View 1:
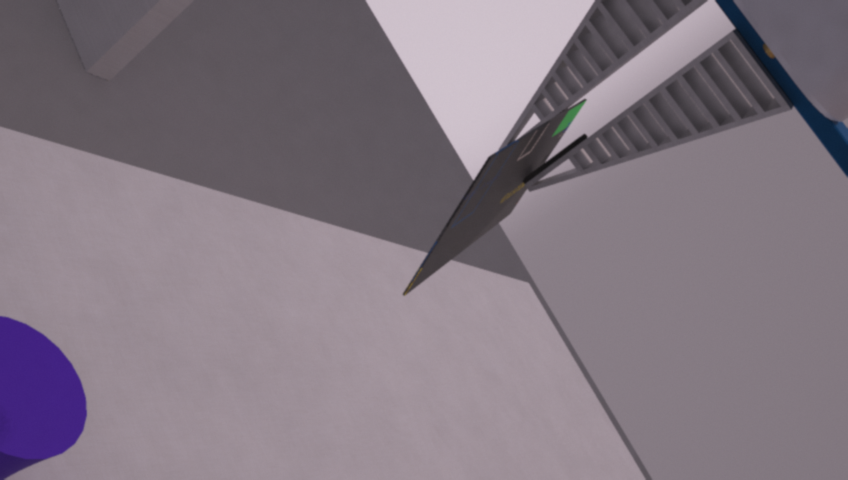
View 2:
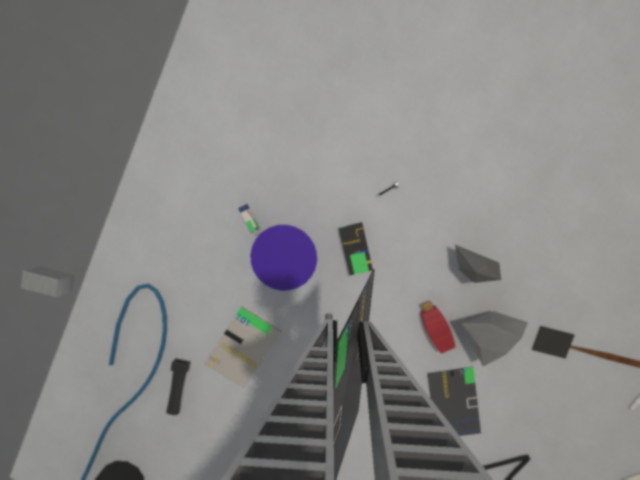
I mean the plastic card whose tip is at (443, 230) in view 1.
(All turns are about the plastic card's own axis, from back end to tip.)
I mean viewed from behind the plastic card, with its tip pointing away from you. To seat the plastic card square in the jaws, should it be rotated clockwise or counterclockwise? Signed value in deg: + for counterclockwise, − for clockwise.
18
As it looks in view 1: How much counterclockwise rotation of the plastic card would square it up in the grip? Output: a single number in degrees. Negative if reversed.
-18
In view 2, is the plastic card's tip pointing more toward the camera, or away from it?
away
